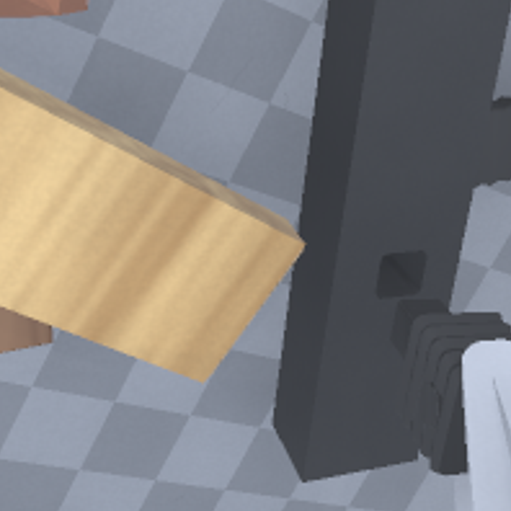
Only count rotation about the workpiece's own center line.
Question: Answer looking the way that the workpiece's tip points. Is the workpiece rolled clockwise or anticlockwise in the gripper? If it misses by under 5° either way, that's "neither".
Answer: clockwise
